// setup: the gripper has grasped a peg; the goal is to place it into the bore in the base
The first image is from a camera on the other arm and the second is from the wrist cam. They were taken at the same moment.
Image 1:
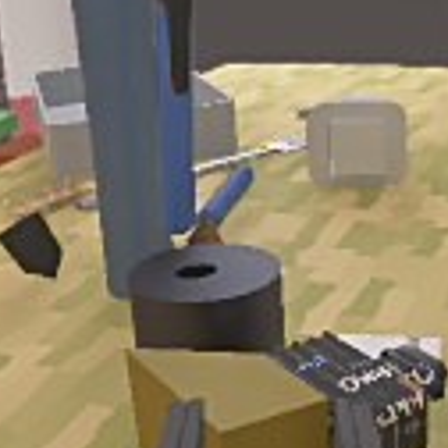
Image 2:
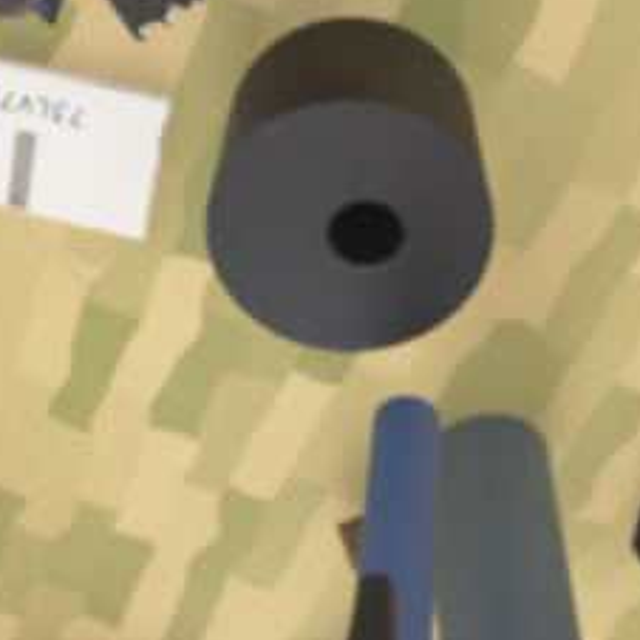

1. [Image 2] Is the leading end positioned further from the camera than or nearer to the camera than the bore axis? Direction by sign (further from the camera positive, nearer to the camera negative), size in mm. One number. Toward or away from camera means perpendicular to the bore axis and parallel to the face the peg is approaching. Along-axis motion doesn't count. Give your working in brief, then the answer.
Image 2: leading end at (407, 413), bore at (366, 236)
Image 1: leading end at (178, 230), bore at (195, 270)
Let g be the gap along the axis, d the offset away from image 2's camera, and s the offset to the right in image 2
s ≈ 5.4 mm
In image 2 it looks 28.2 mm out along the axis: 0.51 g + 0.86 d - 0.03 s = 28.2
In image 1 it looks 12.5 mm out along the axis: 0.93 g + 0.37 d + 0.02 s = 12.5
Solving: g = 0.3 mm, d = 32.8 mm
Final answer: +32.8
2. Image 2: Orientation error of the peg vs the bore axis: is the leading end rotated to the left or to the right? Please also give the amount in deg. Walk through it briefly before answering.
Leading end at (407, 413)
30 mm back along its center line: (398, 548)
If it were straight, that would be at (413, 549)
The difference has a component of 14.9 px to the left
At about 7.21 px/mm, that's 14.9 / 7.21 = 2.1 mm
Its tail end leans asin(2.1 / 30) = 4° that way, so its leading end points to the right
Final answer: Right, 4°
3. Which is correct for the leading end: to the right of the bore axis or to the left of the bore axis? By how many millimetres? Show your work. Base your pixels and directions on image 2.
Leading end at (407, 413), bore at (366, 236)
Gap along the axis ≈ 0.4 mm
Pushed straight in, it lands at (407, 411)
Its miss has a component of 35.5 px to the right
Scale that way ≈ 6.59 px/mm
Offset = 35.5 / 6.59 = 5.4 mm
Final answer: Right, 5.4 mm
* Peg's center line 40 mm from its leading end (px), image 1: (175, 101)
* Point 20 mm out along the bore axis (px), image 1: (188, 200)
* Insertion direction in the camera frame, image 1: [0.05, 0.90, 0.44]
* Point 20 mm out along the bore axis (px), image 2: (366, 315)
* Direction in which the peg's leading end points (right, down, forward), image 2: [0.10, -0.45, 0.89]
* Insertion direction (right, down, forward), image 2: [0.03, -0.45, 0.89]
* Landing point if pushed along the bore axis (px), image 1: (178, 231)
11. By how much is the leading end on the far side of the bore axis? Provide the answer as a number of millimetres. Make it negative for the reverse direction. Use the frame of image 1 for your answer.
+32.9
